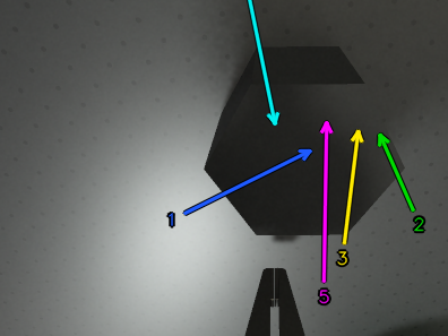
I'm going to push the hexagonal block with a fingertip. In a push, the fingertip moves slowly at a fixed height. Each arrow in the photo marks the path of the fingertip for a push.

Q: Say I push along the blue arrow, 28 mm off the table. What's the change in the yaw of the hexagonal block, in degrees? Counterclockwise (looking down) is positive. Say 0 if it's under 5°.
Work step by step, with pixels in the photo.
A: The push goes from (185, 213) to (310, 151).
In the photo, it goes mostly right.
The center of mass is at (299, 136). Projected to the push's height, it's at (302, 154).
The push's line passes through the center of mass.
Pushing right, through the center of mass, slides it with almost no turn.
Answer: 0
